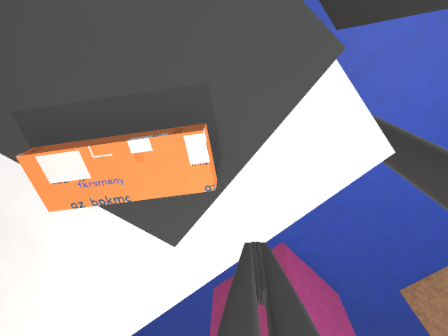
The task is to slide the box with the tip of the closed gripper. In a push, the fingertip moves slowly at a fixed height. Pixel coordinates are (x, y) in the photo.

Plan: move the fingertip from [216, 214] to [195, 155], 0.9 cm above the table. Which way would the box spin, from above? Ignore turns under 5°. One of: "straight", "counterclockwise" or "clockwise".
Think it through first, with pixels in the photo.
In the photo, it goes mostly up.
The center of mass is at [125, 168].
The push's line passes right of the center of mass.
Pushing up, right of the center of mass, turns it counterclockwise.
Answer: counterclockwise
